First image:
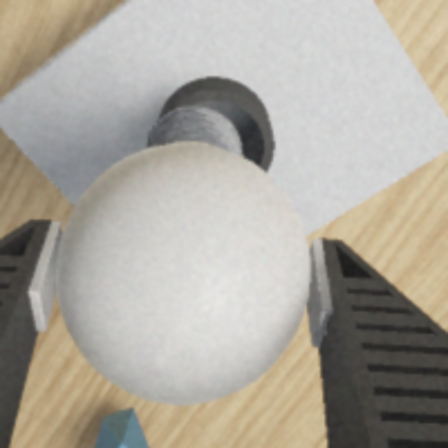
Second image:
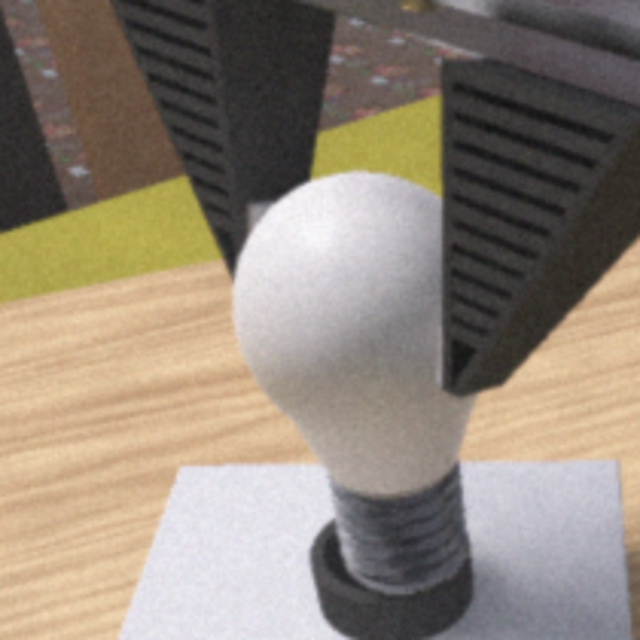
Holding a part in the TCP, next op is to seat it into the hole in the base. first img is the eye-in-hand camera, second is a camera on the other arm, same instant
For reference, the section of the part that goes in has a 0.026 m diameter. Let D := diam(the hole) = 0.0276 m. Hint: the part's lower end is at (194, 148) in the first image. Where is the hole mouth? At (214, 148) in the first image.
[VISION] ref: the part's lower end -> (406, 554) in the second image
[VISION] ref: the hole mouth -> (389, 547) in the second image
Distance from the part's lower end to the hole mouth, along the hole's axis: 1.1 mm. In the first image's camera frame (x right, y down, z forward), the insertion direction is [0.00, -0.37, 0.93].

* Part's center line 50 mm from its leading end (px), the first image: (185, 252)
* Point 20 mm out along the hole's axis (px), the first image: (214, 181)
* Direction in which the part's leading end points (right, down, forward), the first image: [0.00, -0.37, 0.93]
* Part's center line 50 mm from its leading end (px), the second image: (374, 338)
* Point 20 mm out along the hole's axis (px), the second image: (377, 470)
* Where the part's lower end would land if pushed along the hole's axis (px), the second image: (407, 558)
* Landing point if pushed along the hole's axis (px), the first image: (194, 146)

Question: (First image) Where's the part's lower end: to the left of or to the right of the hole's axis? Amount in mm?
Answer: Left, 5 mm

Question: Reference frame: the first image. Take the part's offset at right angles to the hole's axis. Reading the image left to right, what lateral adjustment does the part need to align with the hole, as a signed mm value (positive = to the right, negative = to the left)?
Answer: +5 mm

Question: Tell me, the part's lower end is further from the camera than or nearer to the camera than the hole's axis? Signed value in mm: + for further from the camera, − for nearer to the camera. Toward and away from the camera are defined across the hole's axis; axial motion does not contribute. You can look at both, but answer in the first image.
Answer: 0

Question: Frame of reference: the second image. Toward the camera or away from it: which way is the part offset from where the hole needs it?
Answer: Toward

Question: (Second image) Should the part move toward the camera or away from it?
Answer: away
